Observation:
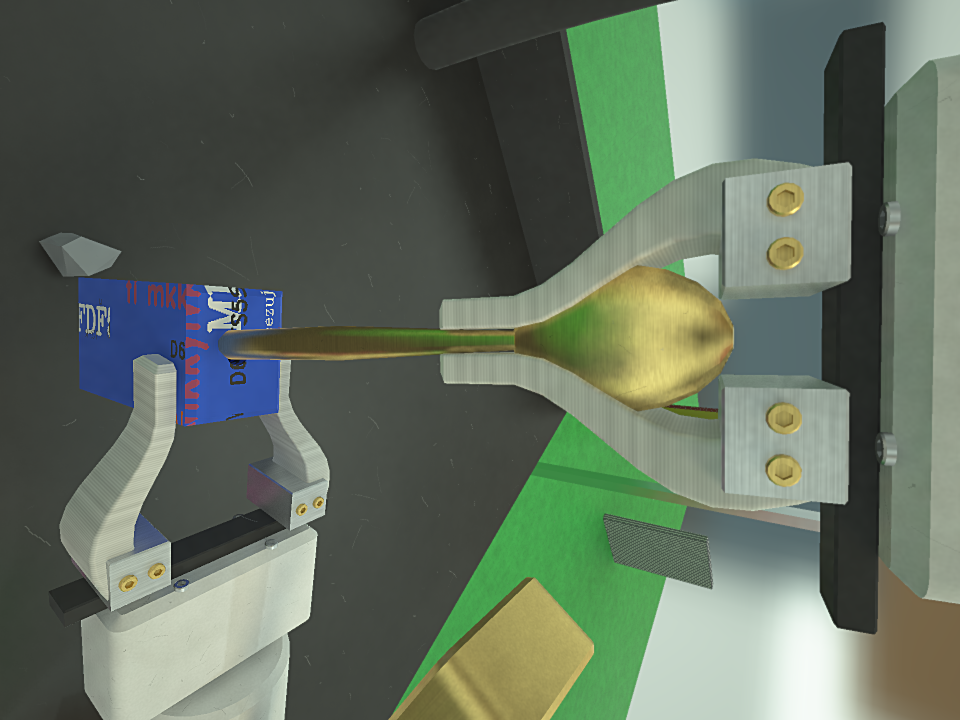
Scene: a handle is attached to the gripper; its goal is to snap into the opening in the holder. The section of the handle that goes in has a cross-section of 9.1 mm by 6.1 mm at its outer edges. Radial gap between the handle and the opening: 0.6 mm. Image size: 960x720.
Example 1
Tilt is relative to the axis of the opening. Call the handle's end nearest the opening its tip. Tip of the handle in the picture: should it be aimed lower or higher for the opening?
higher

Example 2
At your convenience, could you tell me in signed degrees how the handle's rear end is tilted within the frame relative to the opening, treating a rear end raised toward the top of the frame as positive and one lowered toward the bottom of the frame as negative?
+6.4°

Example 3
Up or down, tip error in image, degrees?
Down 6.4°

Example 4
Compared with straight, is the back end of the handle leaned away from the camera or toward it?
Away from the camera

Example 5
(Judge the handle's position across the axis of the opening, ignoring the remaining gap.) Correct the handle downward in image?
Yes

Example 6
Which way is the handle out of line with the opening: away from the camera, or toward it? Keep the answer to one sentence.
It is out of line toward the camera.
